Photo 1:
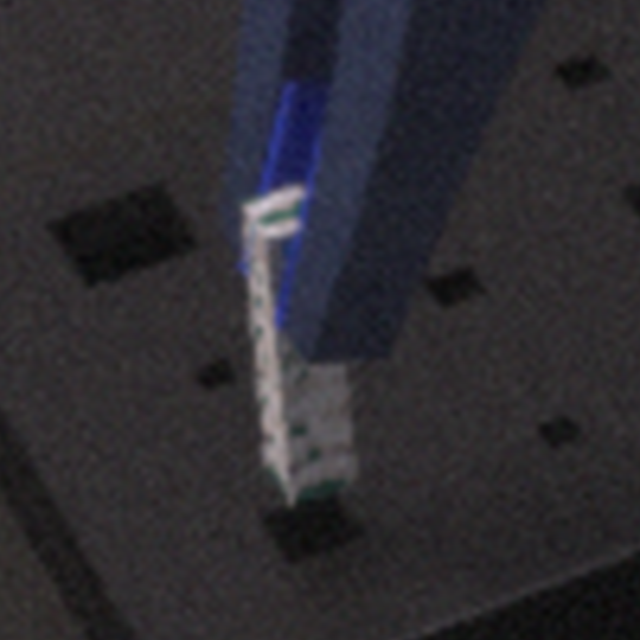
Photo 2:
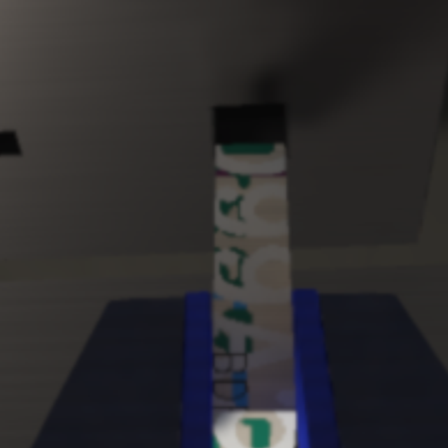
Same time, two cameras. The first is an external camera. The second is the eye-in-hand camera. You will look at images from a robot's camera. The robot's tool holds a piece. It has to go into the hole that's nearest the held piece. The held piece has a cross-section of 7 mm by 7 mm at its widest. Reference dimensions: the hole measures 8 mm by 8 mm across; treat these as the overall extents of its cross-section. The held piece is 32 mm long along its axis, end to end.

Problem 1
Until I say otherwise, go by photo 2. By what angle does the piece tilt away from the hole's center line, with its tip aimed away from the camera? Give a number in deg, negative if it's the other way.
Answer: 2
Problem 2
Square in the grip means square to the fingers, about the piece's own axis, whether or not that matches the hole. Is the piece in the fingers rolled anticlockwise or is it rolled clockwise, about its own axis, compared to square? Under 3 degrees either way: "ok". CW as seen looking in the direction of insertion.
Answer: ok
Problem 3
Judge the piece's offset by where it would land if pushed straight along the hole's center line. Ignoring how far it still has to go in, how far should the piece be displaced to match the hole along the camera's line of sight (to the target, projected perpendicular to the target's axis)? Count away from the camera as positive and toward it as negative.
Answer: +0.7 mm
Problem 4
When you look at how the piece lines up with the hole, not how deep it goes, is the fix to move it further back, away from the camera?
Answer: Yes
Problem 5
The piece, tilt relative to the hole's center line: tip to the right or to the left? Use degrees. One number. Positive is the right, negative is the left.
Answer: 1
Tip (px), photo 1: x=311, y=474
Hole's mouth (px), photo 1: x=312, y=525
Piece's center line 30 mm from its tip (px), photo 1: x=287, y=226
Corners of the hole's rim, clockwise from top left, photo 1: x=261, y=516, x=334, y=488, x=364, y=533, x=291, y=561
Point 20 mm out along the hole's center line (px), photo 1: x=290, y=366
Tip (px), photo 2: x=250, y=168
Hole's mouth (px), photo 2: x=251, y=132
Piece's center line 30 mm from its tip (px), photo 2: x=253, y=415
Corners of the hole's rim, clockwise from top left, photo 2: x=212, y=108, x=288, y=104, x=287, y=155, x=216, y=159
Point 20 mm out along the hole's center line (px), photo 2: x=258, y=281
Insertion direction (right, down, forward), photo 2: [-0.01, -0.80, 0.60]
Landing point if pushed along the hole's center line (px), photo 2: x=248, y=128
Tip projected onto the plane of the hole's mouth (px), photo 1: x=318, y=521
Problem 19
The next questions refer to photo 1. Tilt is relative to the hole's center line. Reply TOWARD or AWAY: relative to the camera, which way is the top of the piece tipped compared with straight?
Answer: AWAY
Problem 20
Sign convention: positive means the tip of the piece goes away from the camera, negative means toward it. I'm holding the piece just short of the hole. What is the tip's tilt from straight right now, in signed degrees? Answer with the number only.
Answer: -2
